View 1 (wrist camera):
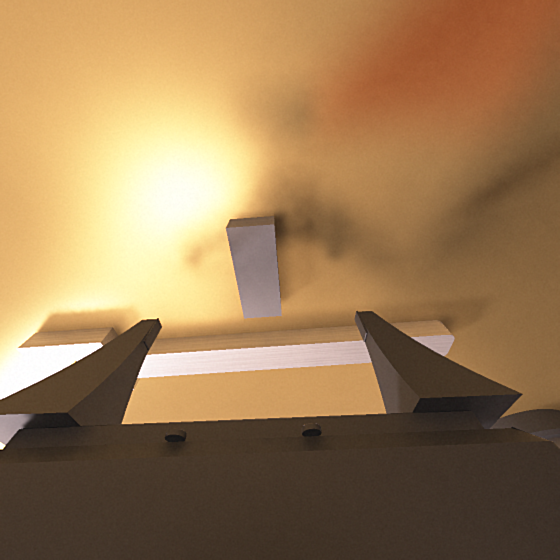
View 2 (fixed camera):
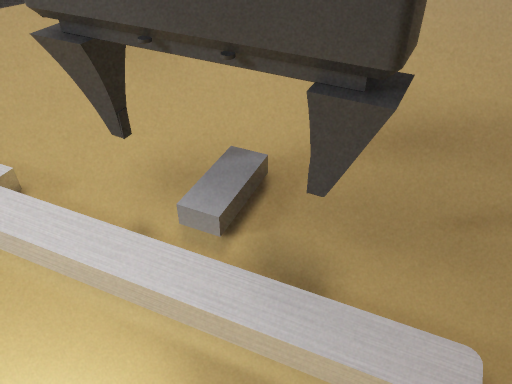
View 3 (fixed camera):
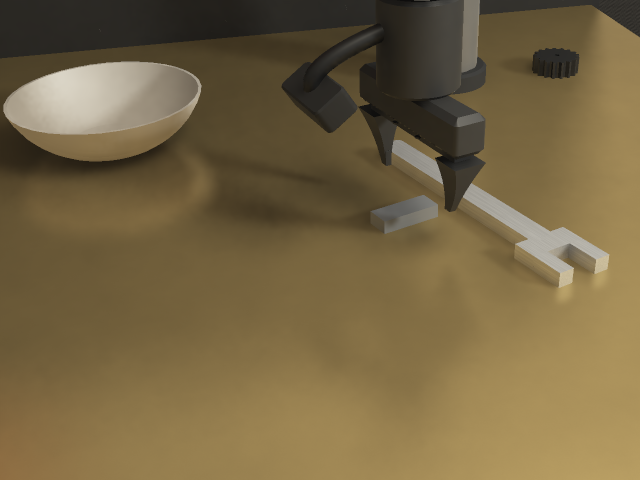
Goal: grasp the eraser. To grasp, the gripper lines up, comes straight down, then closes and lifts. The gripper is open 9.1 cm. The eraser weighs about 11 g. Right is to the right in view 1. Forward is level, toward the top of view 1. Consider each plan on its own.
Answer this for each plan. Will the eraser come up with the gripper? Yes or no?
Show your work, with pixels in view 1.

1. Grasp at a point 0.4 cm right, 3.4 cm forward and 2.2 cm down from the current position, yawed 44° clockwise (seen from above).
Open fingertips: [176, 157] and [328, 284]
Their height above the table: 0.6 cm
Way in: clear.
The fingers overlap it by 0.5 cm from their tips.
They meet a corner or a slope.
That's too steep for friction to hold.
Answer: No

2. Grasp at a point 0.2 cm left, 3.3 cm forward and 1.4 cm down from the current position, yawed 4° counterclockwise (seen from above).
Open fingertips: [151, 251] and [355, 231]
Their height above the table: 1.4 cm
Way in: clear.
Between the pads: nothing. They close 0.3 cm short of it.
Answer: No

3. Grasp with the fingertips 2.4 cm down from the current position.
Open fingertips: [178, 291] and [342, 286]
Their height above the table: 0.5 cm
Way in: clear.
The fingers overlap it by 0.7 cm from their tips.
Width at the pads: 2.1 cm
Once gripped, the pads press on it head-on.
Weight: about 11 g
Center of mass: [257, 271], 1.2 cm horizontally from the middle of where it's gripped
The pads can hold that.
Answer: Yes

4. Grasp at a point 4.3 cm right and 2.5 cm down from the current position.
Open fingertips: [255, 289] and [417, 283]
Their height above the table: 0.3 cm
Way in: a finger hits the eraser at [254, 293].
Answer: No

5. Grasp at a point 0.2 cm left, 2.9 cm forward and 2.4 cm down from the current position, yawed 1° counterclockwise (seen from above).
Open fingertips: [160, 246] and [347, 235]
Their height above the table: 0.5 cm
Way in: clear.
The fingers overlap it by 0.7 cm from their tips.
Width at the pads: 2.0 cm
Once gripped, the pads press on it head-on.
Weight: about 11 g
Center of mass: [257, 271], 1.7 cm horizontally from the middle of where it's gripped
The pads can hold that.
Answer: Yes

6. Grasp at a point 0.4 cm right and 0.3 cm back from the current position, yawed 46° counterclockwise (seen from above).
Open fingertips: [211, 368] and [340, 260]
Their height above the table: 2.9 cm
Way in: clear.
Between the pads: nothing. They close 1.7 cm short of it.
Answer: No
